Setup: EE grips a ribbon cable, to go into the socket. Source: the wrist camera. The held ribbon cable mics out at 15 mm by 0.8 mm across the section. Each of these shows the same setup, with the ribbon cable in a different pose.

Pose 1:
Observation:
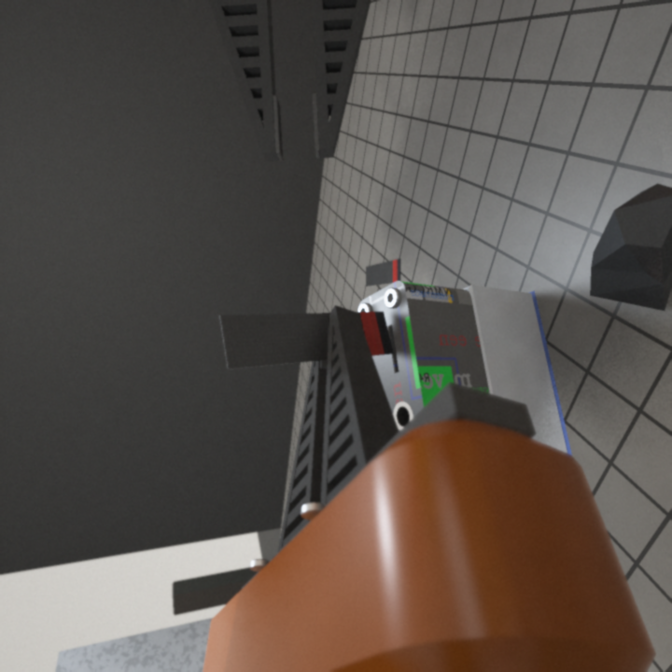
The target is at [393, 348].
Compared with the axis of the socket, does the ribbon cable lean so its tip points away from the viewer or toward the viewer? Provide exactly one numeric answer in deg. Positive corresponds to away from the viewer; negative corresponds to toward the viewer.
1
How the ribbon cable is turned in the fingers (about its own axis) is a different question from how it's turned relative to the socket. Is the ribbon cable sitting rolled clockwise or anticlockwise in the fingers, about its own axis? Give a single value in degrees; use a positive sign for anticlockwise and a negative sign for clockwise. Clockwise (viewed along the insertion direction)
-22
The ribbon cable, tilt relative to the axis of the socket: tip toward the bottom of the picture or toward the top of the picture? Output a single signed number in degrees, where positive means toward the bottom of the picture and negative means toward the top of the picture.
-5
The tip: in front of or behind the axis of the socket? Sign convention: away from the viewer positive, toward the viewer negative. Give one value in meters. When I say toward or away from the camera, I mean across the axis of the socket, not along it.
0.0015
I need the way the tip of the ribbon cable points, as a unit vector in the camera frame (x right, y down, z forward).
[0.83, -0.05, 0.55]

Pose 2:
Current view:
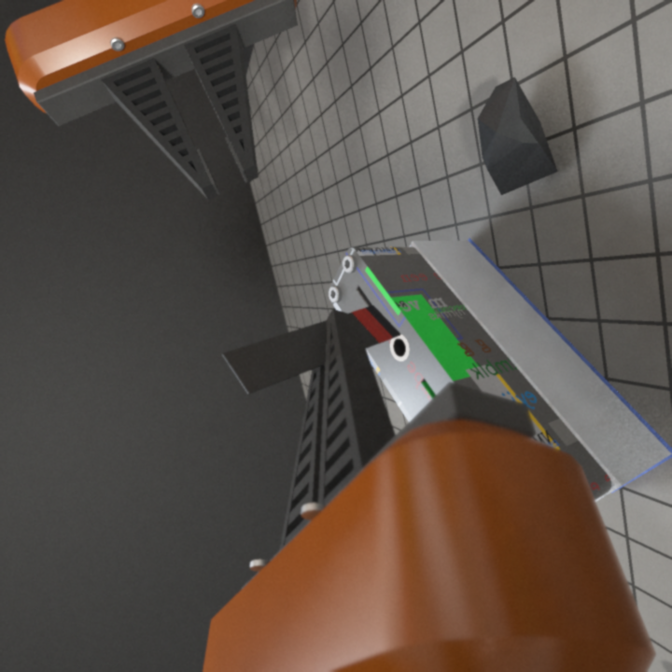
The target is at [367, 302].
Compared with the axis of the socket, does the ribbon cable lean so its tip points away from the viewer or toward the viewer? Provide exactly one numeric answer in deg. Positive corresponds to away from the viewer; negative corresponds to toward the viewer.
2
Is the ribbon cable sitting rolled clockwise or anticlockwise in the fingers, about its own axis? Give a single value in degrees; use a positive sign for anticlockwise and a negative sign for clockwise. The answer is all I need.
7
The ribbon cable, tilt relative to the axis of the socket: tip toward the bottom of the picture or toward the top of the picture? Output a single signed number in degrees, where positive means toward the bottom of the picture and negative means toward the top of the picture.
-9
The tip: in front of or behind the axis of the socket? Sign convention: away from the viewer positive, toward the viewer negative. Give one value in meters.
-0.0153
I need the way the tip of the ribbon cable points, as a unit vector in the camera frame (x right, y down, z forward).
[0.78, -0.27, 0.57]

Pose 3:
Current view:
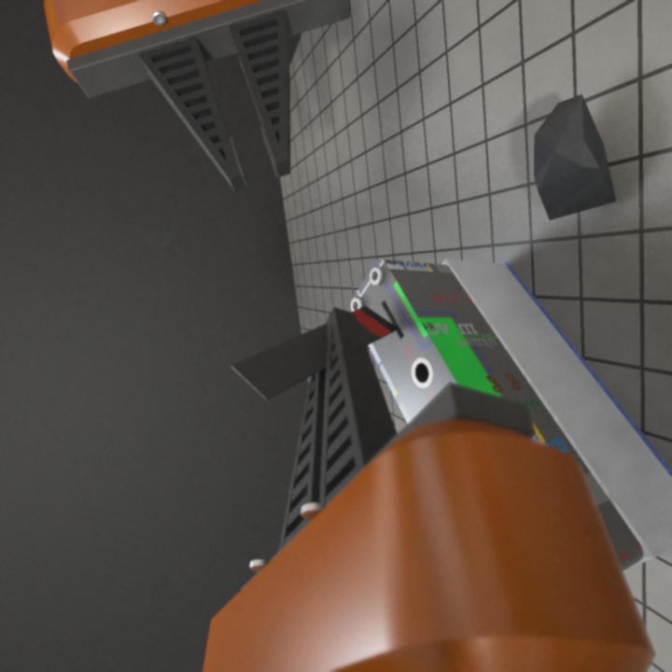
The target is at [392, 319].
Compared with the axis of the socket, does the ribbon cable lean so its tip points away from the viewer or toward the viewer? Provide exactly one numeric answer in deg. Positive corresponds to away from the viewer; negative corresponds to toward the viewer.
12
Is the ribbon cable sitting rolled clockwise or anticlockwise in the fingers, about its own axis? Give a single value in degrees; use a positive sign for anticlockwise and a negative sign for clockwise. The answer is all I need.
15
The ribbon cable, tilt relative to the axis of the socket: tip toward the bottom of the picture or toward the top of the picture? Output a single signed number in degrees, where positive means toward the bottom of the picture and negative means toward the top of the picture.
-17
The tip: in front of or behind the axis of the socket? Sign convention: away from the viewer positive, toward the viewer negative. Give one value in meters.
0.0017
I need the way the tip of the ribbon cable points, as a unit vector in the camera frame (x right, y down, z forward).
[0.67, -0.33, 0.66]

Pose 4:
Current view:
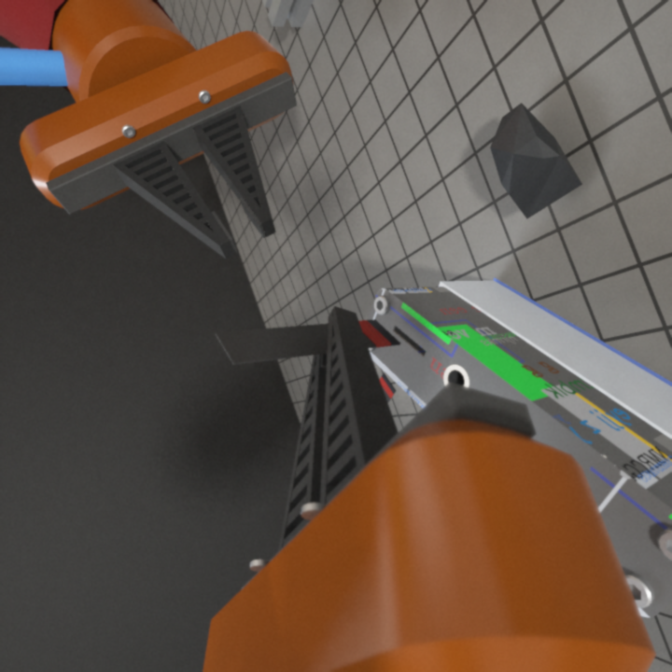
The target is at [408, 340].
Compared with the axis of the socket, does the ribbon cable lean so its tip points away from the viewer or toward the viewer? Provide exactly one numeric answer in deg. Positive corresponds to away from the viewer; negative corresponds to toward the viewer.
-3
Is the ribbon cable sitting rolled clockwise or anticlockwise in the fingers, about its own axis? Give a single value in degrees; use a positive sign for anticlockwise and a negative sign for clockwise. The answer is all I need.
18
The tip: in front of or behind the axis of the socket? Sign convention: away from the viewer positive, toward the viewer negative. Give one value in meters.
0.0039
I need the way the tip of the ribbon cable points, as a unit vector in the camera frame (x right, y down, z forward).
[0.83, -0.08, 0.55]

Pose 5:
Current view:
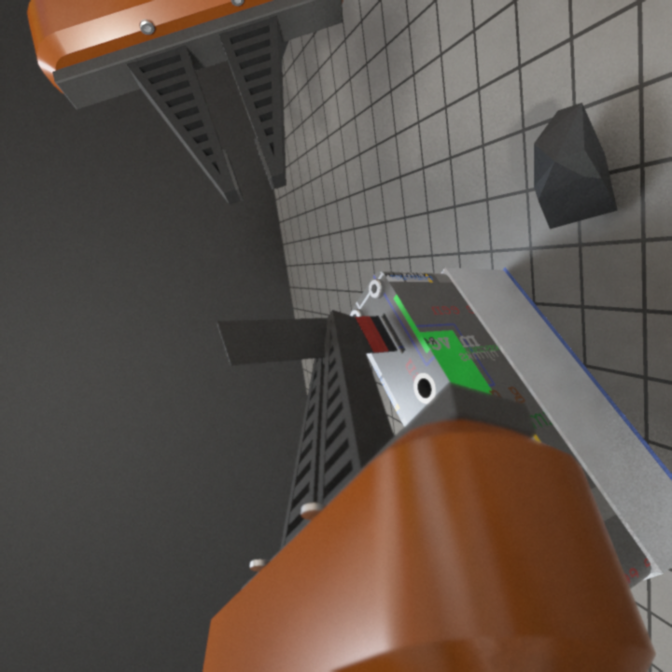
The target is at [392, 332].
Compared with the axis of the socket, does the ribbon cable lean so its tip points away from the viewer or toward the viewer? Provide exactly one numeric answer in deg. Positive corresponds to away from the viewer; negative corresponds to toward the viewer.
0
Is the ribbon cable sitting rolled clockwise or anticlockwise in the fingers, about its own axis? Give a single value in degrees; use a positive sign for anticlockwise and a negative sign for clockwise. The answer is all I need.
0
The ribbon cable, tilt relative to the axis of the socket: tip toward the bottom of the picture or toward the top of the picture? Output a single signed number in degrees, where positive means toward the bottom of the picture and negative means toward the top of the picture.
0
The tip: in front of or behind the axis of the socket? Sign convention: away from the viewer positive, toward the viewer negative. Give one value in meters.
0.0000
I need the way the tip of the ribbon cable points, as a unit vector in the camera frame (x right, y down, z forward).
[0.83, -0.05, 0.55]

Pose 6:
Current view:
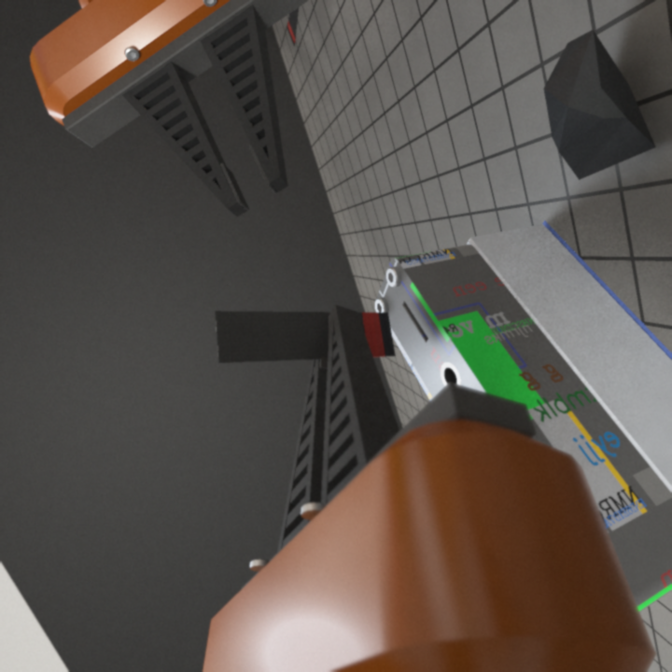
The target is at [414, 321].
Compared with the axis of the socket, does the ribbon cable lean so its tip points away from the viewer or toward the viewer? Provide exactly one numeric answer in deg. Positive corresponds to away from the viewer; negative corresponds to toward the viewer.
5
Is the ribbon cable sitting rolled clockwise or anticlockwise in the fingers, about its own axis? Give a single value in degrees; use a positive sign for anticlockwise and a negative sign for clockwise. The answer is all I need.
-23
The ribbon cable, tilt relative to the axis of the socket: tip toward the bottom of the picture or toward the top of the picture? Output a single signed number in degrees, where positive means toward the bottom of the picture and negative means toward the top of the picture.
12
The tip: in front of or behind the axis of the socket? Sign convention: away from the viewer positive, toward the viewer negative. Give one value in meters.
0.0042
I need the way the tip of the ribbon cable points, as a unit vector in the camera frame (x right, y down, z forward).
[0.90, -0.01, 0.44]

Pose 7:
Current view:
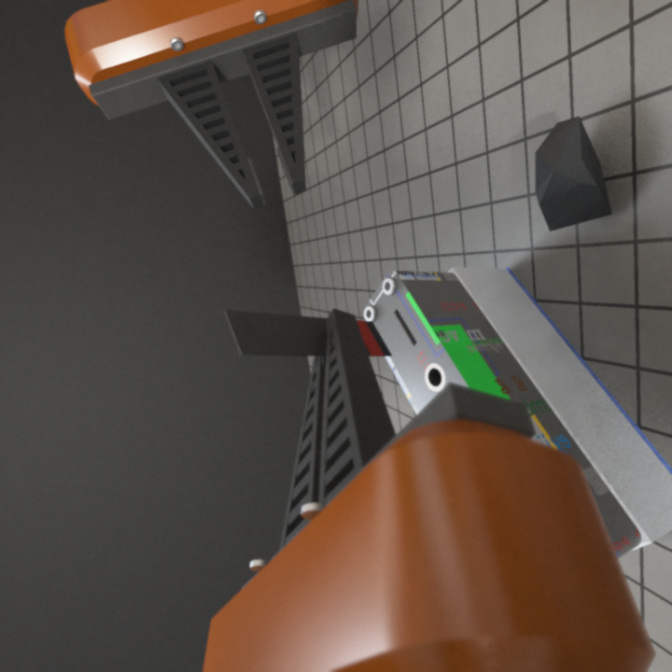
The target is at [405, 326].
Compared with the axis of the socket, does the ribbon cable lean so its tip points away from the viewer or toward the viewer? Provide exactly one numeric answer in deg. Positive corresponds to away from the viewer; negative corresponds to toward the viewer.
9
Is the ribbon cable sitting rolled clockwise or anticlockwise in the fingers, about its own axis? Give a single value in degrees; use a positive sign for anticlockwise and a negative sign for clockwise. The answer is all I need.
0
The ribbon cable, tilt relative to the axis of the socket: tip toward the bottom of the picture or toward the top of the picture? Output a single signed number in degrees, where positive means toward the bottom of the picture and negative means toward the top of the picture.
4
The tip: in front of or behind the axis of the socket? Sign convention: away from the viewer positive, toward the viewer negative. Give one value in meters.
-0.0043
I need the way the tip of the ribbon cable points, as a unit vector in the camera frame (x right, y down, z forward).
[0.74, 0.03, 0.67]
